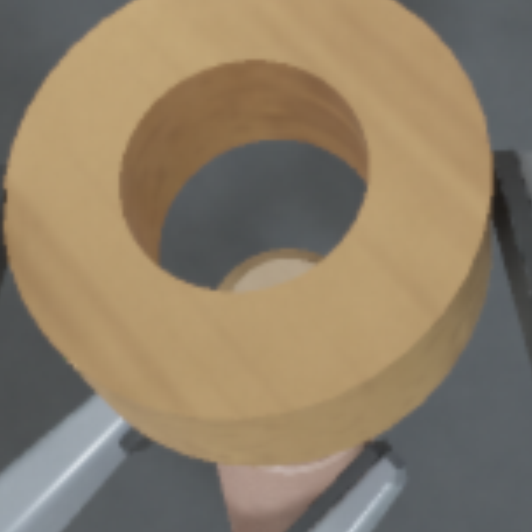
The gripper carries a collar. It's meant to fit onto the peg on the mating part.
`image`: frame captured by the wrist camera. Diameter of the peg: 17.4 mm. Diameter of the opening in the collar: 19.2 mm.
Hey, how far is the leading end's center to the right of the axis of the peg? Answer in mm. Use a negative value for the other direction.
-1
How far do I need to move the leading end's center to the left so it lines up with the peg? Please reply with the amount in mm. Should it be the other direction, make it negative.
-1
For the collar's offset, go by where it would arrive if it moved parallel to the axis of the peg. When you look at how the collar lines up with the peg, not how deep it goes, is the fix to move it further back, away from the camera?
Yes
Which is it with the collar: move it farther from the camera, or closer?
Move it farther from the camera, 5 mm.
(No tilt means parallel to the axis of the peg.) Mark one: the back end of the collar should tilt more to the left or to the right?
right
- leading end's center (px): x=270, y=241
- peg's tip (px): x=287, y=317
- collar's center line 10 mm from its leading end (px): x=251, y=192
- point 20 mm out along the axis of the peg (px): x=284, y=240
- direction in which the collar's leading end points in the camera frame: [0.12, 0.53, 0.84]
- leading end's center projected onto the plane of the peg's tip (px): x=278, y=362
